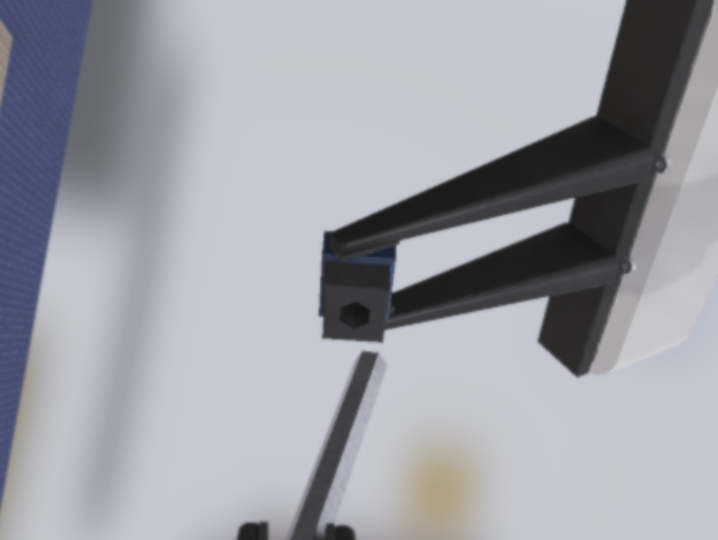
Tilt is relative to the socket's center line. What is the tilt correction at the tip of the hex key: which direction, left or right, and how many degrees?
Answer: Left, 12°
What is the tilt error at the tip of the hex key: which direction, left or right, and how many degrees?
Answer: Right, 12°
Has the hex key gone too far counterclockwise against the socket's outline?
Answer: No
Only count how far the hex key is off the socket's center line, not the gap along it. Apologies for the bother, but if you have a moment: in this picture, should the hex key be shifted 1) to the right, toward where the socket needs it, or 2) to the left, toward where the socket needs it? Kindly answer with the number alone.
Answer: 2
